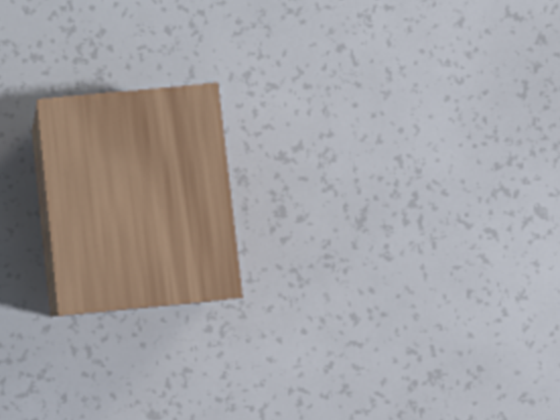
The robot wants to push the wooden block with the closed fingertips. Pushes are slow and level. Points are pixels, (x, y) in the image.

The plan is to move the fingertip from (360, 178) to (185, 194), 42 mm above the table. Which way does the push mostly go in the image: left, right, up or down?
left

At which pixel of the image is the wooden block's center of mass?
(128, 207)

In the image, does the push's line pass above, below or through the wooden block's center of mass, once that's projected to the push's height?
Through it

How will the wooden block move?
It slides along with almost no turn.
